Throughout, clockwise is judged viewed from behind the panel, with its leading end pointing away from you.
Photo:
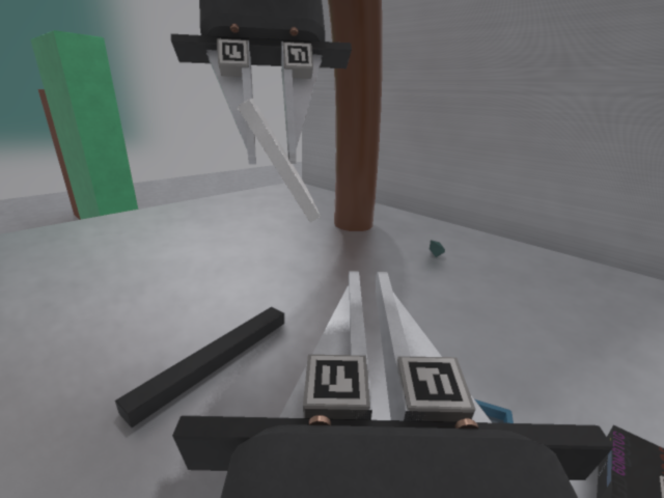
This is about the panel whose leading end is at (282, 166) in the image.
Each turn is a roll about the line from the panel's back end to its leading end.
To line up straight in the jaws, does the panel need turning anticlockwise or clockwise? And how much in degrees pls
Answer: anticlockwise, 29.9°
